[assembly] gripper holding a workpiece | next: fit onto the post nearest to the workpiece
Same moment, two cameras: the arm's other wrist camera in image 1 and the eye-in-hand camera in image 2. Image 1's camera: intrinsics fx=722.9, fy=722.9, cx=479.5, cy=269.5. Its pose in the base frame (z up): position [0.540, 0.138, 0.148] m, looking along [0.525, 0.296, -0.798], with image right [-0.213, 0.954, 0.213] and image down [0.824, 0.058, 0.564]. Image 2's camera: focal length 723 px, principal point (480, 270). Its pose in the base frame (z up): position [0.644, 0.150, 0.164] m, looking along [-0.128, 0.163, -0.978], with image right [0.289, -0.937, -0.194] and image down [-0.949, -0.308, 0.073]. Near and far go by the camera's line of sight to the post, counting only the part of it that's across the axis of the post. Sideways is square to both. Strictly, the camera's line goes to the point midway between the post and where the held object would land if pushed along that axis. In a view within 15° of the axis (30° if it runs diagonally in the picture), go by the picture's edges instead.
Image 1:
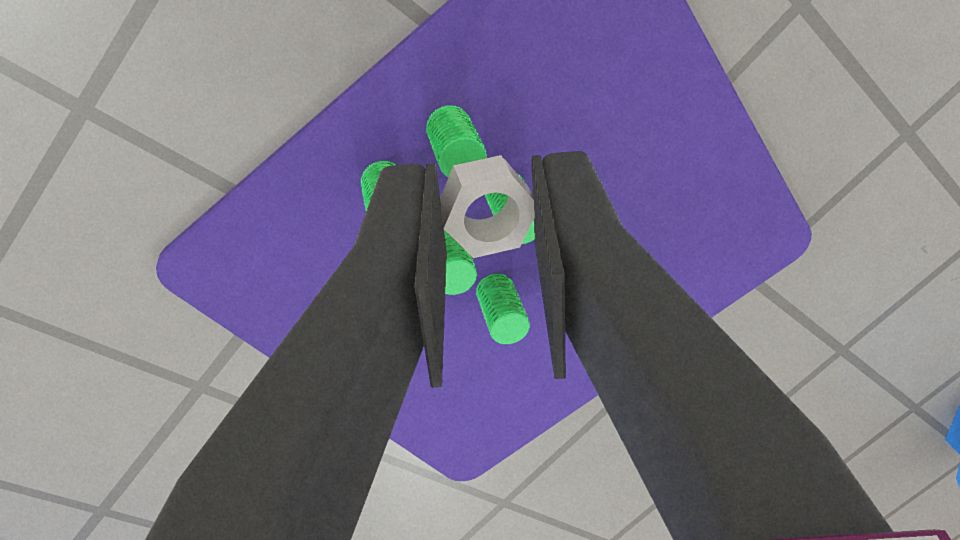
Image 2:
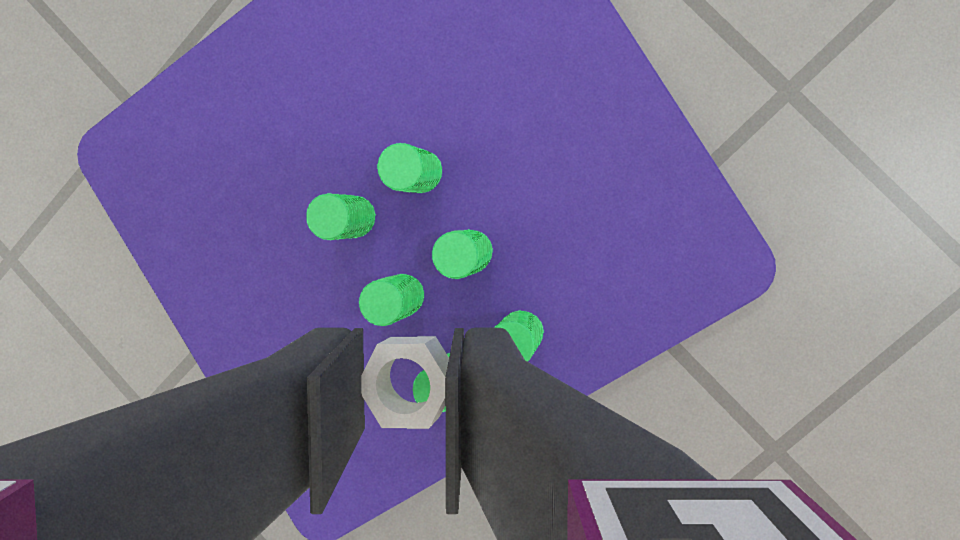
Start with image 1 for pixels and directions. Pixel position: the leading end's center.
(482, 195)

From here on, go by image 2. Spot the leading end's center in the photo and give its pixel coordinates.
(415, 376)

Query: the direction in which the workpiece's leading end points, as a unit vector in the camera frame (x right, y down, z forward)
[0.19, -0.07, 0.98]

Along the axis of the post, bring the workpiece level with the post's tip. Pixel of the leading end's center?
(425, 368)

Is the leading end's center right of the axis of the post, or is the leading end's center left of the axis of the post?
Left

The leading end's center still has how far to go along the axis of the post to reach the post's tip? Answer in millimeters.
7 mm

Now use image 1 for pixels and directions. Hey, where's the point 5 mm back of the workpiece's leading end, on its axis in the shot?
(487, 208)

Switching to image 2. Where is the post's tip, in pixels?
(434, 390)

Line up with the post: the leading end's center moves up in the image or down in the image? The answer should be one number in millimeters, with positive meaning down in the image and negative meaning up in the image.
5

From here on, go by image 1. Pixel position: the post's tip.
(463, 160)

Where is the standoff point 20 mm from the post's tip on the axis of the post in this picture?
(485, 210)

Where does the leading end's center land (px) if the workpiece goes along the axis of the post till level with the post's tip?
(474, 178)

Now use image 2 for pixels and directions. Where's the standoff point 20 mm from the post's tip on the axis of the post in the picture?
(406, 416)

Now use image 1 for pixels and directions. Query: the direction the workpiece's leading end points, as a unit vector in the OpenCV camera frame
[-0.21, -0.56, 0.80]
